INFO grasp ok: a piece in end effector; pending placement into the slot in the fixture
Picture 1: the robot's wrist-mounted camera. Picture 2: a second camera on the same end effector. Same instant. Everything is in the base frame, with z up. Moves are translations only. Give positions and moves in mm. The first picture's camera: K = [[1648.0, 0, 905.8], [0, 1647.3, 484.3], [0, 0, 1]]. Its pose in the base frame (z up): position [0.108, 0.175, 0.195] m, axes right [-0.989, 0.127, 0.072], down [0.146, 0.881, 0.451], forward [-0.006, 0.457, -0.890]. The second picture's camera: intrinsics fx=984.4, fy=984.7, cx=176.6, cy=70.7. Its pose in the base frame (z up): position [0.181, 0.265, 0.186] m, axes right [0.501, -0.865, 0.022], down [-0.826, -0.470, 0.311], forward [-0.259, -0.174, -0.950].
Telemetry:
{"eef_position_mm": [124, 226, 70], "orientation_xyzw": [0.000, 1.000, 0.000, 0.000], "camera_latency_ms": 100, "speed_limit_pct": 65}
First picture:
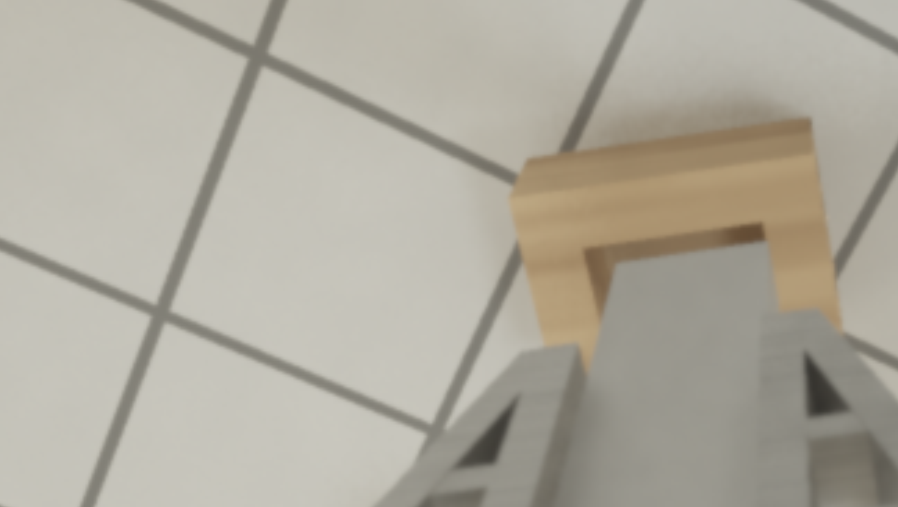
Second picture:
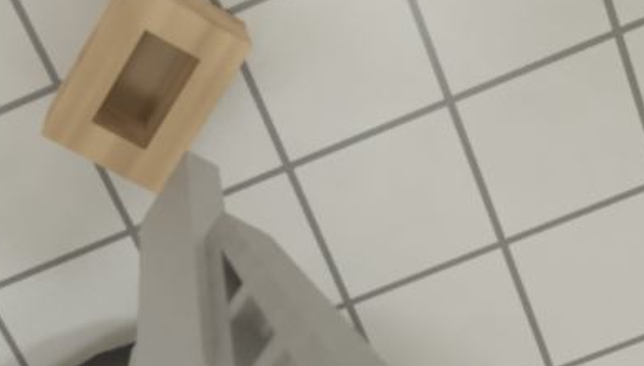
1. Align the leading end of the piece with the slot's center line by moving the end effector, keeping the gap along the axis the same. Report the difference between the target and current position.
[5, 9, 0]
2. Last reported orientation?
[0.000, 1.000, 0.000, 0.000]
